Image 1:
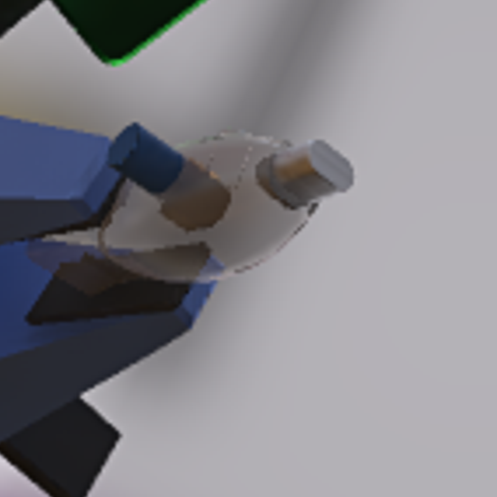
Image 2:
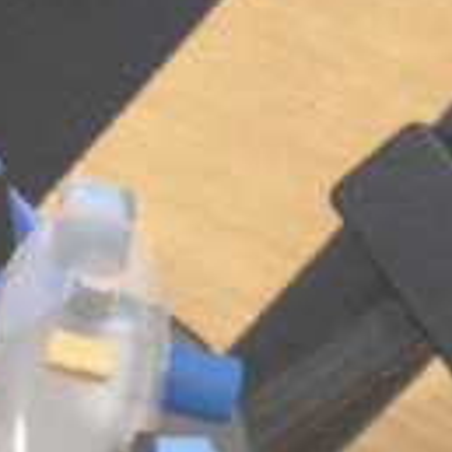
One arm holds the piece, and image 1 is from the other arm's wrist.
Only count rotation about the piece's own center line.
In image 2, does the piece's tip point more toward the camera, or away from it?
Away
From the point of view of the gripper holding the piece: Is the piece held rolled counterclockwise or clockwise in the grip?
Clockwise
